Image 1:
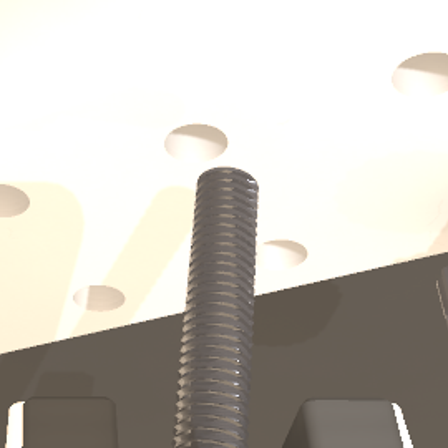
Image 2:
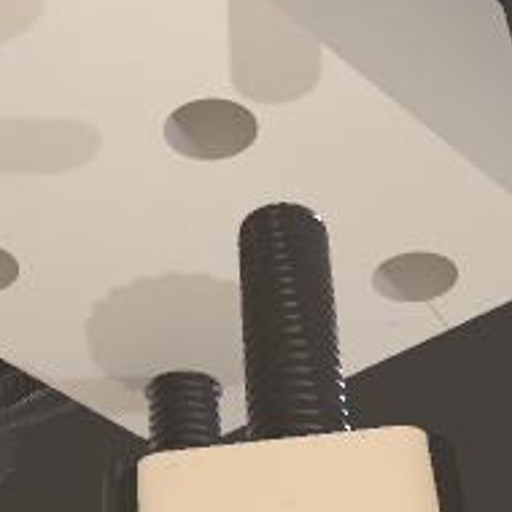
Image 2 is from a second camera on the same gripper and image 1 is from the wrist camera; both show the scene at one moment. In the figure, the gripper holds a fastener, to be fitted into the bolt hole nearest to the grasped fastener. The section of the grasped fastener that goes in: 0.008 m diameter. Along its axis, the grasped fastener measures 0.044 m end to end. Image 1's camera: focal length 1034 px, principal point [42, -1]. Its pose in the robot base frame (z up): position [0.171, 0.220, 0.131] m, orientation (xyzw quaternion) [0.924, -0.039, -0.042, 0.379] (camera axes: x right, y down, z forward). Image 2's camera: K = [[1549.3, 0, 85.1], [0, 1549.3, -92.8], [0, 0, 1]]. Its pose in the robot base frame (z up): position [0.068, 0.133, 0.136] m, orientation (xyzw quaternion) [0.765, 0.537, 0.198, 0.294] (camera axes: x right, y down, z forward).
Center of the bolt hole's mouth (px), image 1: [195, 143]
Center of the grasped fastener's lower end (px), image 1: [227, 184]
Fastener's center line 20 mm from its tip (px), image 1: [217, 328]
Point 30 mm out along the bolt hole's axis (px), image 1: [210, 349]
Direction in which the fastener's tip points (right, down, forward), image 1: [0.18, -0.70, 0.70]
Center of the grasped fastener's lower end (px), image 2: [282, 232]
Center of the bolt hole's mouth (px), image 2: [210, 130]
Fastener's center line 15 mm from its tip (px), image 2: [293, 370]
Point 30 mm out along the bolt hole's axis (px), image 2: [229, 427]
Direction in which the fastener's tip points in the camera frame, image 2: [0.05, -0.56, 0.83]
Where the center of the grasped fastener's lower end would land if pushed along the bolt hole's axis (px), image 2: [273, 141]
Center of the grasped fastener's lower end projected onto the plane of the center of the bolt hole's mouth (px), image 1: [221, 120]

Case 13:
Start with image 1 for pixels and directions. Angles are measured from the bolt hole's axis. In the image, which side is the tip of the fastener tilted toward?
Right

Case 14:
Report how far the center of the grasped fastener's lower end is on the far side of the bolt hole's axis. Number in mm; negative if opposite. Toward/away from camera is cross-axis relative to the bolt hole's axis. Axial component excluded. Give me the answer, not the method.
-5

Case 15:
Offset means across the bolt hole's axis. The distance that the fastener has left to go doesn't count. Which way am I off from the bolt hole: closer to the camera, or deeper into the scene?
Closer to the camera.
